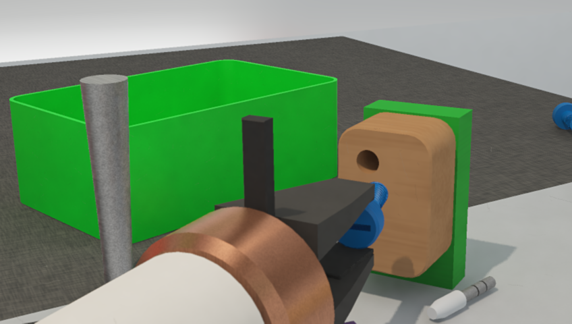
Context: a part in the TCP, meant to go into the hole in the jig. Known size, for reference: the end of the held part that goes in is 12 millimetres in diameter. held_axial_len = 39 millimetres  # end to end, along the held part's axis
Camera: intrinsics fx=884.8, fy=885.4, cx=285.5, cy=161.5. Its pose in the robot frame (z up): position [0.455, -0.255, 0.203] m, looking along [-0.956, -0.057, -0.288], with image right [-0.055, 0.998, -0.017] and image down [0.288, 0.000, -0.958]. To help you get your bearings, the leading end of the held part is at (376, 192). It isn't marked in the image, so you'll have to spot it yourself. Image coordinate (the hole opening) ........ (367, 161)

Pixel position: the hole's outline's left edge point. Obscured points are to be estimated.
(356, 160)

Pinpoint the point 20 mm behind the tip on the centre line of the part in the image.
(365, 209)

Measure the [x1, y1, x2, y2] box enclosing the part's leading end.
[364, 181, 388, 204]

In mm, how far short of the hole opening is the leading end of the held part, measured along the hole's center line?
21.0 mm

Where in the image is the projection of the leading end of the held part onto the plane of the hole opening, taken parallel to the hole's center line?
(394, 180)

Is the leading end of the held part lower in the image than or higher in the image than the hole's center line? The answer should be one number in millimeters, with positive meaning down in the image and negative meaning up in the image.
7.4

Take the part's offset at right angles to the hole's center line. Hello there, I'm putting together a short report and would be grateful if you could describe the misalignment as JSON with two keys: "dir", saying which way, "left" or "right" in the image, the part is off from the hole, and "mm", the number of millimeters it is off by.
{"dir": "right", "mm": 14.6}

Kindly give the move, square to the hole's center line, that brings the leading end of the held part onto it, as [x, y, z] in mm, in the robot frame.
[-6.6, -12.9, 7.7]

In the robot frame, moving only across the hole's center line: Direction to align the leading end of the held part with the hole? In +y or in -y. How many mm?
-y, 12.9 mm

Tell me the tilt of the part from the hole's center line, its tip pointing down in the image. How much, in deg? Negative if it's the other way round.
-4.0

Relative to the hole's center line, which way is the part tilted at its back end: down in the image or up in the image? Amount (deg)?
down, 4.0°

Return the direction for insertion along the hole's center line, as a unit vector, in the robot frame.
[-0.89, 0.45, 0.00]

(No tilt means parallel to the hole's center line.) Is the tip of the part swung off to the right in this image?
No.
